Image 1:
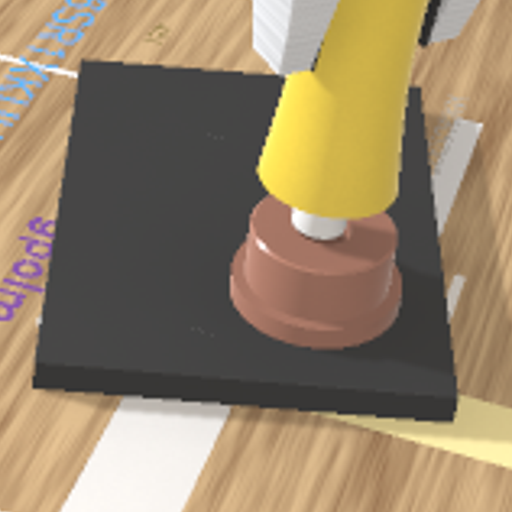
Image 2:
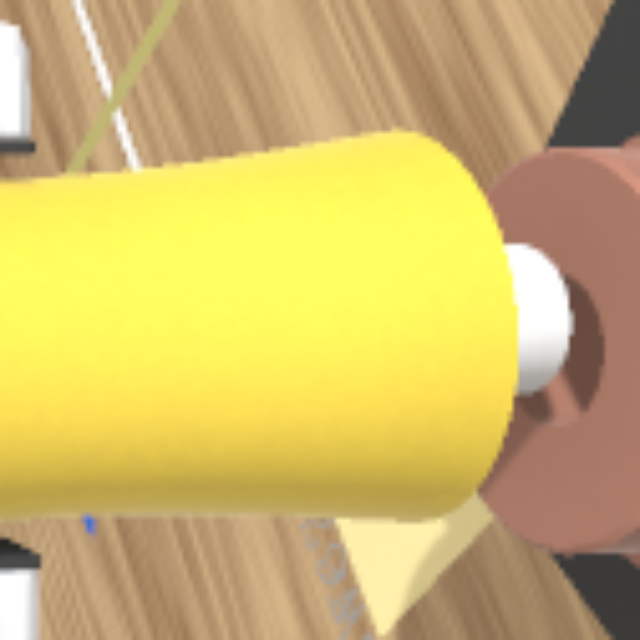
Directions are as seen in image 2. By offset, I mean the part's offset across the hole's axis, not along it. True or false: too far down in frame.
False

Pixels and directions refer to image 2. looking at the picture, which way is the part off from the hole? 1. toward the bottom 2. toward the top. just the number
2

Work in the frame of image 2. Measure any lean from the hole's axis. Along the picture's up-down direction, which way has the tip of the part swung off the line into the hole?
Upward
